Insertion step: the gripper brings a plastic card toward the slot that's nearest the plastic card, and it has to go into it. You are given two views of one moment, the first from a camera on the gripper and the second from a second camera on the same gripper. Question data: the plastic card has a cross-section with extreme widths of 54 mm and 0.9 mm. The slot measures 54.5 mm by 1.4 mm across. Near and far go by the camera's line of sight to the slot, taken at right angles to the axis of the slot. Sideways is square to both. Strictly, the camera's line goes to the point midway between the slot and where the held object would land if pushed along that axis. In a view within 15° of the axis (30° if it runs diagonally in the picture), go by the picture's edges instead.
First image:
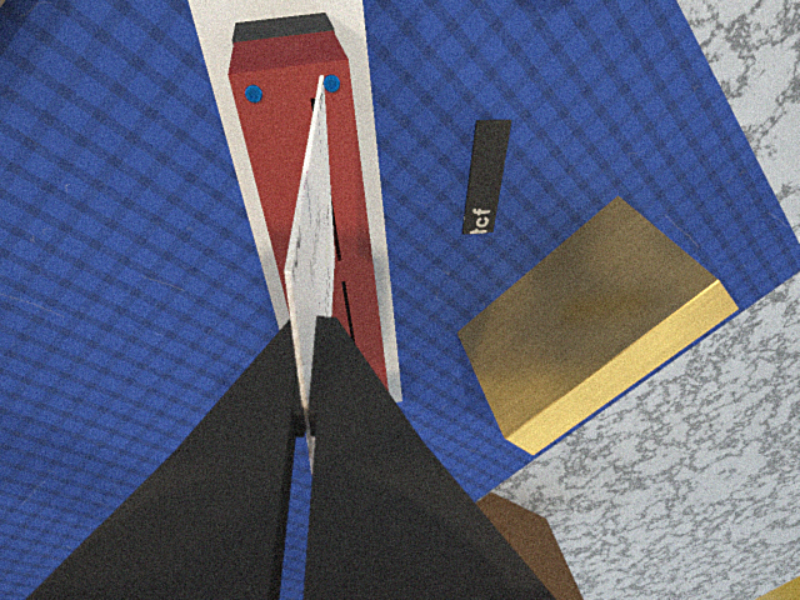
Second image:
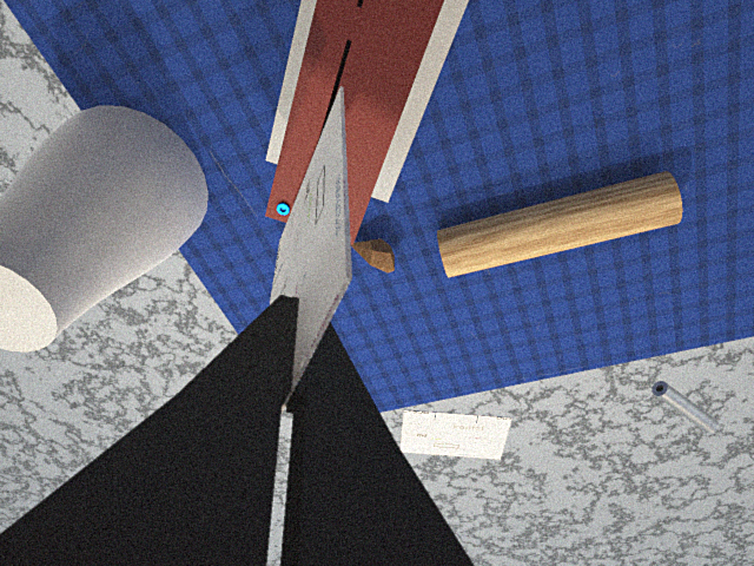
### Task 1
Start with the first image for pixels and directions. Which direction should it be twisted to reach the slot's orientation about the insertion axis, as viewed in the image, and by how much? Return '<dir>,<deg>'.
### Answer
counterclockwise,5.3
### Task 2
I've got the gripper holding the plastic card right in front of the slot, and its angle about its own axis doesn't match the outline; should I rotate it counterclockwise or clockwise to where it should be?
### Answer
Rotate it 5.3° counterclockwise.
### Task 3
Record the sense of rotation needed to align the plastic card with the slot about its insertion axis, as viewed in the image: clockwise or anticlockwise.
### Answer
anticlockwise
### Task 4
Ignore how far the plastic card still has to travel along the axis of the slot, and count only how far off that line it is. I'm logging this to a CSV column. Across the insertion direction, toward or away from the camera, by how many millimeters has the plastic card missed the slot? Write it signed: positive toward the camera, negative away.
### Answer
9.0
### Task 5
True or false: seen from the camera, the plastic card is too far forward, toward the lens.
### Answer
True
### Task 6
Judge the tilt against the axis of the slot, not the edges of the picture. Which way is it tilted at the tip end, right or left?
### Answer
right
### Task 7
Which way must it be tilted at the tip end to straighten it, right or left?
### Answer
left
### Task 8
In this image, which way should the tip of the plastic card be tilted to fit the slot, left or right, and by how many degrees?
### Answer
Left, 8.0 degrees
